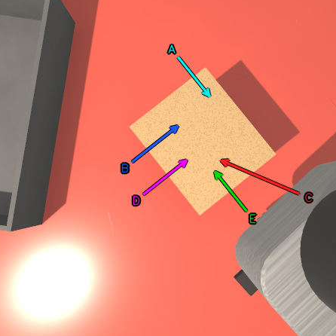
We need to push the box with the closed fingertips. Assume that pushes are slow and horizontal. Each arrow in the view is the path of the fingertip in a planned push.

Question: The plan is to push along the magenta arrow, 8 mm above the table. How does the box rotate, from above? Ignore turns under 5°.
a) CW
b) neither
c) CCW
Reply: b
